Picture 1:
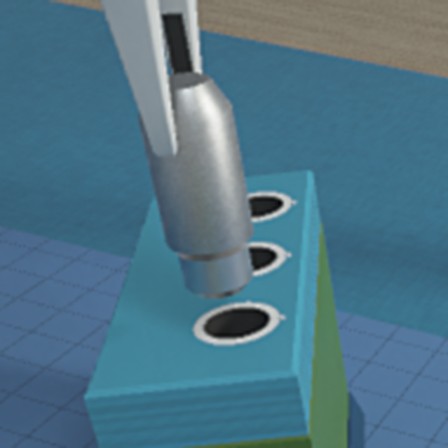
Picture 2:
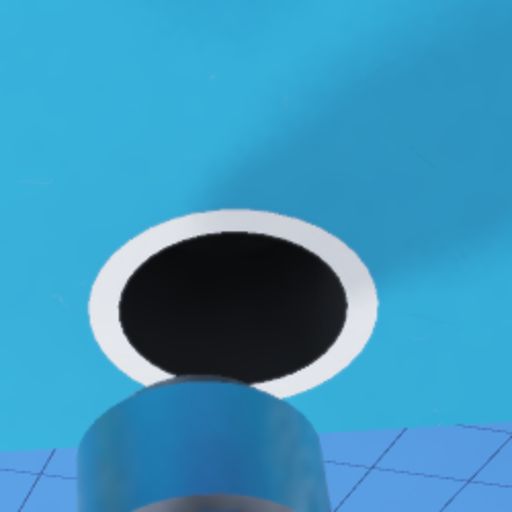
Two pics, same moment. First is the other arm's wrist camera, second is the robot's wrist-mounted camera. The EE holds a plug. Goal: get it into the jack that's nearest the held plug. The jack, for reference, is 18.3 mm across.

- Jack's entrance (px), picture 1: x=236, y=323
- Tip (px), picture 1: x=220, y=288
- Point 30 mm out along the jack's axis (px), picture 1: x=214, y=216
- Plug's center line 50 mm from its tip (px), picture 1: x=180, y=89
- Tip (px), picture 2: x=195, y=429
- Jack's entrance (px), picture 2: x=232, y=311
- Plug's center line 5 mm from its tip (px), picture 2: x=201, y=490
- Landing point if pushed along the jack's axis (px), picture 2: x=189, y=300
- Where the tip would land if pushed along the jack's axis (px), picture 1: x=229, y=329
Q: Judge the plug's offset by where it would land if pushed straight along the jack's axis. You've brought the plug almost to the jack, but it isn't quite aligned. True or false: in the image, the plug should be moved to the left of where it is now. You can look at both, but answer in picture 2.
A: False
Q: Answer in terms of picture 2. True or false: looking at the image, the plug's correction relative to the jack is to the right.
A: True
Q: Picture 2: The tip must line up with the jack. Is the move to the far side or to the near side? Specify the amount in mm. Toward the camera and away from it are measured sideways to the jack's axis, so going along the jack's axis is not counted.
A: Far side, 1 mm
